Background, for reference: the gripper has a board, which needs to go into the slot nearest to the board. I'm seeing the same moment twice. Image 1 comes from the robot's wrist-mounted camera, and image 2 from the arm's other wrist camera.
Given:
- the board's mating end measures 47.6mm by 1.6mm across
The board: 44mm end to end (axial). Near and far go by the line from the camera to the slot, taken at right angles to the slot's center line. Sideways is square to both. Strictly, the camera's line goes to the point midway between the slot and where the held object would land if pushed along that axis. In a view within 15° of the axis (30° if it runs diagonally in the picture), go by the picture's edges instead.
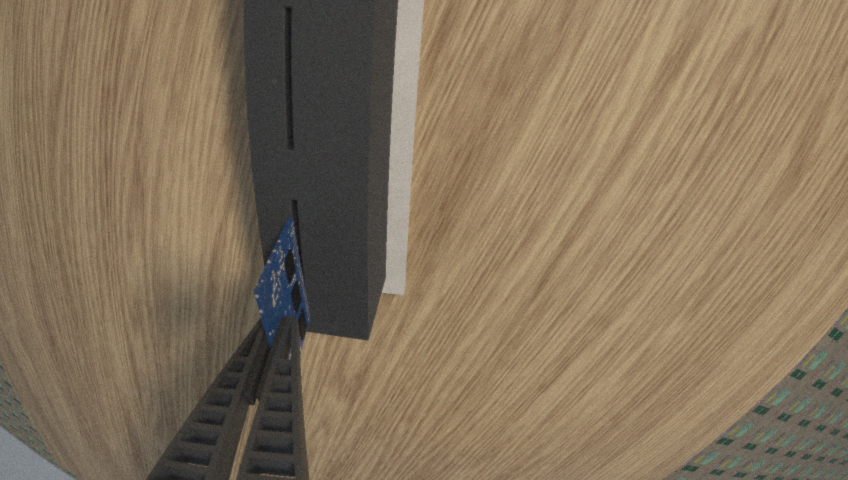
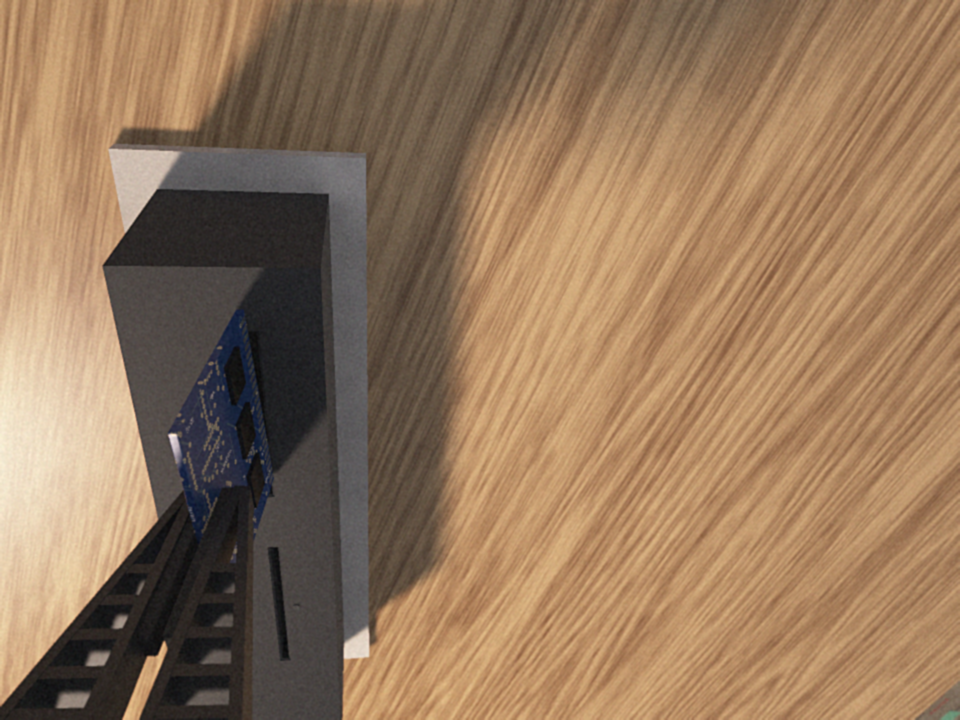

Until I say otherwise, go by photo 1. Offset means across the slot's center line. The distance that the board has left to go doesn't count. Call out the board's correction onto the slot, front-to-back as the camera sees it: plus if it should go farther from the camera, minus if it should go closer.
-5.4 mm

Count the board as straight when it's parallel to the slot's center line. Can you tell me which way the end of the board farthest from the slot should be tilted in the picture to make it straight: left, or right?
Left

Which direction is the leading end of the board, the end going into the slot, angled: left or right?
left

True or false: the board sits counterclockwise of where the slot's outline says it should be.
True.

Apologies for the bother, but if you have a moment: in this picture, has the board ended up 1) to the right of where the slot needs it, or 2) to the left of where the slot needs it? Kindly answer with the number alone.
1

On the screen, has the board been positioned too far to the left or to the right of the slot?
It has been positioned too far to the right.

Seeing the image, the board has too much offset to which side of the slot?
The right
